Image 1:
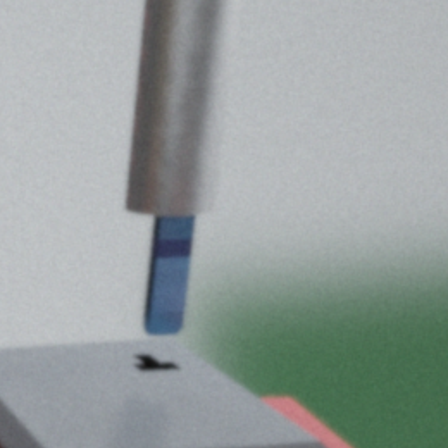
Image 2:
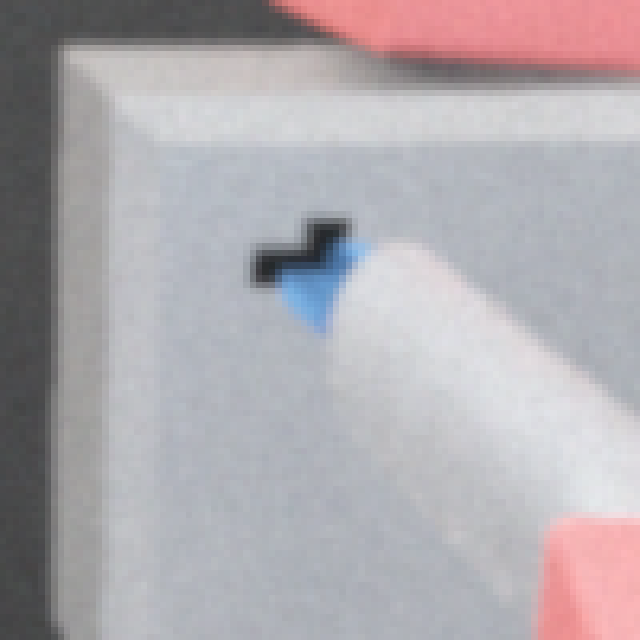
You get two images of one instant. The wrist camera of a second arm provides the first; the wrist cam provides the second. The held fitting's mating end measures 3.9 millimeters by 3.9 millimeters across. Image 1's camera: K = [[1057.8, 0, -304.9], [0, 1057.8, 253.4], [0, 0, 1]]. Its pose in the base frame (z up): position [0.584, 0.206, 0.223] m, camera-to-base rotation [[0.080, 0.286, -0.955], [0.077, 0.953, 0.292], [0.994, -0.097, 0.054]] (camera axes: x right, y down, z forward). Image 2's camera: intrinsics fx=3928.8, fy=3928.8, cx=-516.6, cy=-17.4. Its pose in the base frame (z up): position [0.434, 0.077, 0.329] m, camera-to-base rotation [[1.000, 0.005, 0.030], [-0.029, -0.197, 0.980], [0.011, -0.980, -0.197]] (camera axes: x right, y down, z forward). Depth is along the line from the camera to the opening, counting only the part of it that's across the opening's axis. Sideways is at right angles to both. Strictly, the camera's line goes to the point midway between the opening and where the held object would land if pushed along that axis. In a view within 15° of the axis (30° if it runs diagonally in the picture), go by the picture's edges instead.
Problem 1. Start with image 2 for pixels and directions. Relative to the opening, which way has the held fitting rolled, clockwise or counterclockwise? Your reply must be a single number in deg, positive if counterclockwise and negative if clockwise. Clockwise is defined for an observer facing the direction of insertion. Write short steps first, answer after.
Across its tip, its midline runs from (319, 312) to (320, 250)
Matched to the opening, that would run from (319, 312) to (320, 250)
So it's rolled about 0°
Answer: 0
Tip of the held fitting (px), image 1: (156, 330)
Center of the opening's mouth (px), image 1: (151, 362)
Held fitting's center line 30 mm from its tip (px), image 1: (186, 57)
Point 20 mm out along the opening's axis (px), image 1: (170, 188)
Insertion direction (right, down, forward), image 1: [0.02, 0.96, 0.29]
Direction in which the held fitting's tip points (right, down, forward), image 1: [0.02, 0.96, 0.29]
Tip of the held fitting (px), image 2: (319, 281)
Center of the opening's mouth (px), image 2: (300, 267)
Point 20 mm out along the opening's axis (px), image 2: (410, 369)
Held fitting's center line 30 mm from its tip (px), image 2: (503, 449)
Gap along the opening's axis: 3.8 mm
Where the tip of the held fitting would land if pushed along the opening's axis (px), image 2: (300, 264)
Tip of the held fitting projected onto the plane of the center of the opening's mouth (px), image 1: (152, 362)
